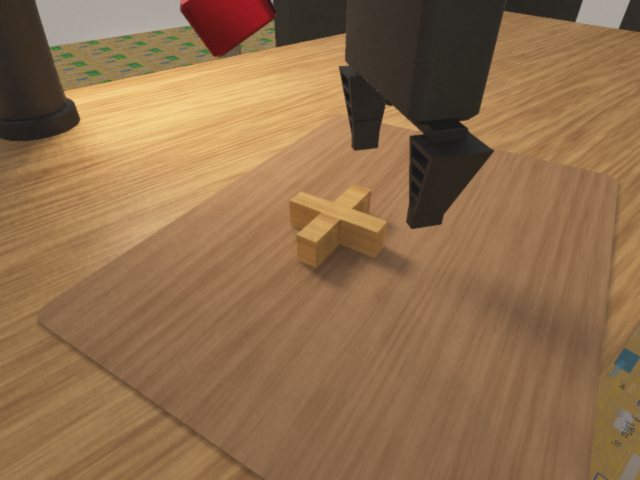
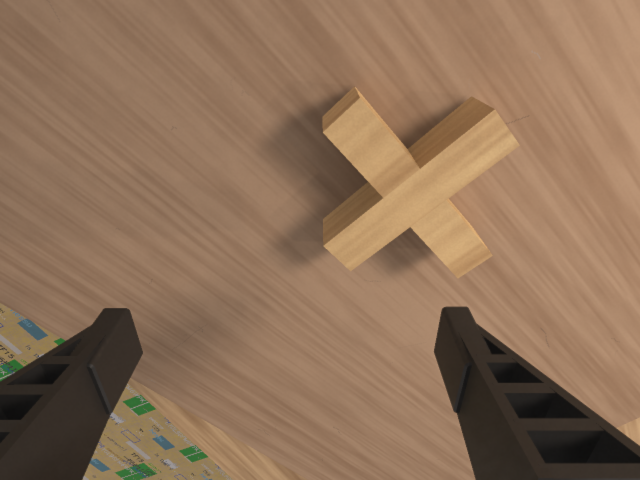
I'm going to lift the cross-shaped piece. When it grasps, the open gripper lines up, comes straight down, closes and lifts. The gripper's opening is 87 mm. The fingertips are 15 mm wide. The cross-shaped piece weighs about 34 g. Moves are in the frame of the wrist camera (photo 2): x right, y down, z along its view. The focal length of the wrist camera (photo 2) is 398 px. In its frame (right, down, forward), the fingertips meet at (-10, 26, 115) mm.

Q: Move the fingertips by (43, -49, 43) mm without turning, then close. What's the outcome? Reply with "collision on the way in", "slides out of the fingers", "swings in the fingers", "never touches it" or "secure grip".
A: secure grip
